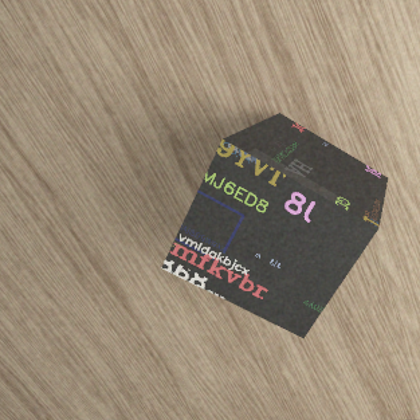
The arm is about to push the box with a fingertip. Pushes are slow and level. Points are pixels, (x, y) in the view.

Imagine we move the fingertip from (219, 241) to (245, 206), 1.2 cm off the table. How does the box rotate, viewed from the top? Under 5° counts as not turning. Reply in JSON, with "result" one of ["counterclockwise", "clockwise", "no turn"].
{"result": "clockwise"}
